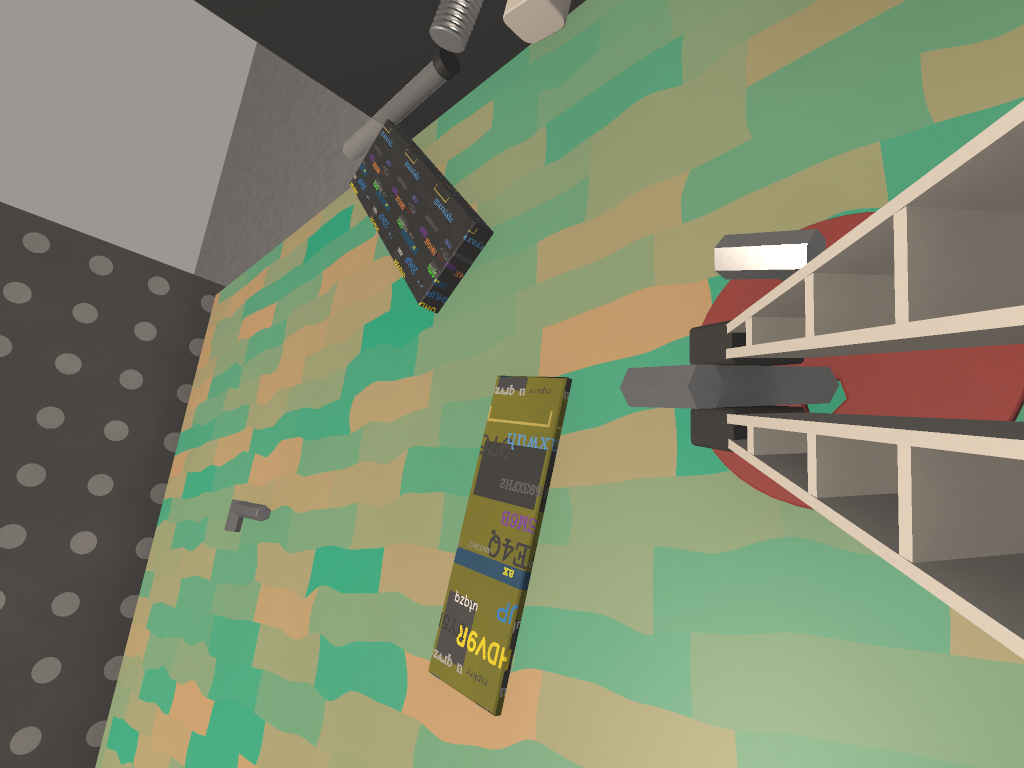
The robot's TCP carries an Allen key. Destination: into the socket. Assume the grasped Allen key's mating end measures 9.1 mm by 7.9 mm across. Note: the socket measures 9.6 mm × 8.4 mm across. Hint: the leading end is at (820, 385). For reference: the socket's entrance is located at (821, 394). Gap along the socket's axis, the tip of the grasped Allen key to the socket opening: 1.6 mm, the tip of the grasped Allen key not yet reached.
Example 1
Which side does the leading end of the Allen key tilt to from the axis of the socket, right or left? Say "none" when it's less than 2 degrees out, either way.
right
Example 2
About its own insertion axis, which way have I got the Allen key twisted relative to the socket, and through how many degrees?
Counterclockwise, through 6 degrees.
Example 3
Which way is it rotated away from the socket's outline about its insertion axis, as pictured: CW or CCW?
CCW
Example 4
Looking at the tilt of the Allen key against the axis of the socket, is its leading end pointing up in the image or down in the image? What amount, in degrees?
11 degrees up
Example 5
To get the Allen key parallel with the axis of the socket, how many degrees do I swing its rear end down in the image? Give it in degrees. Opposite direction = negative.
-11
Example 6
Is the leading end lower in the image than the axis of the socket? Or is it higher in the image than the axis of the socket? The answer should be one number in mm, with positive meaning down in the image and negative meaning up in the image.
-1.6
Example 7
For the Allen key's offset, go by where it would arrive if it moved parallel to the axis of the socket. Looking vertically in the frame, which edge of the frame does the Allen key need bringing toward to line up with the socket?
The bottom edge
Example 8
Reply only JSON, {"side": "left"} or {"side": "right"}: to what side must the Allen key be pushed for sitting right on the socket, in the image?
{"side": "left"}
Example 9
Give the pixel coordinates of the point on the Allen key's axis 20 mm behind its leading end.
(759, 385)
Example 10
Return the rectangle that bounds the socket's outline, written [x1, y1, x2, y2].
[800, 375, 844, 414]
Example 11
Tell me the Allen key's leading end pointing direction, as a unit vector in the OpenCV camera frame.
[0.87, -0.01, 0.48]
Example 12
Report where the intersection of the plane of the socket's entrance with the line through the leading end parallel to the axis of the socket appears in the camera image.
(823, 387)
